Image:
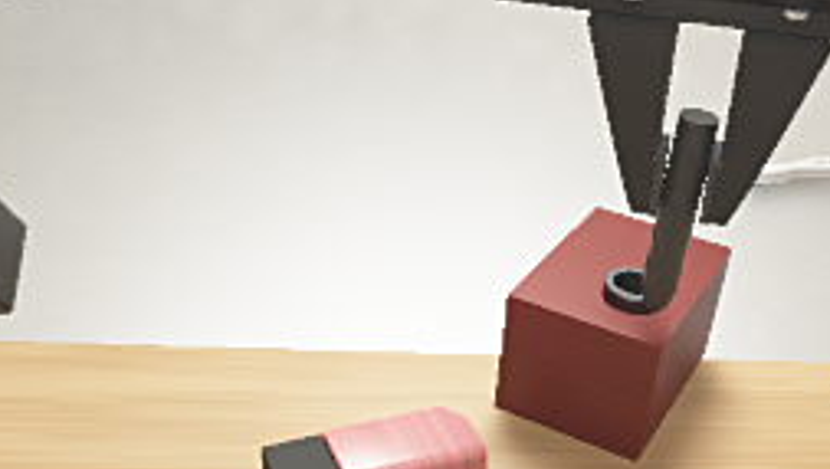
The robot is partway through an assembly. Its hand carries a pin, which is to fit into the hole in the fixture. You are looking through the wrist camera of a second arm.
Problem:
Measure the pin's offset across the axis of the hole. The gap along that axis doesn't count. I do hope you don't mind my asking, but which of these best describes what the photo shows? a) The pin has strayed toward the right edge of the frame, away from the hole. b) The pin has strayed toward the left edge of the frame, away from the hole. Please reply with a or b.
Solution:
a

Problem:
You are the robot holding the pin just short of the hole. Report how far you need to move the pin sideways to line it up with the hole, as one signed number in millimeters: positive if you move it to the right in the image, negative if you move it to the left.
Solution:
-6.3 mm

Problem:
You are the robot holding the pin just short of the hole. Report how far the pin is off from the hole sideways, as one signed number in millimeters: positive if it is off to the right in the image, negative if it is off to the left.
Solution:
+6.3 mm

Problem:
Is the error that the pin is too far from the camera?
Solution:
No

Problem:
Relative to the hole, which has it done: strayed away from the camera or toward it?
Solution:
toward
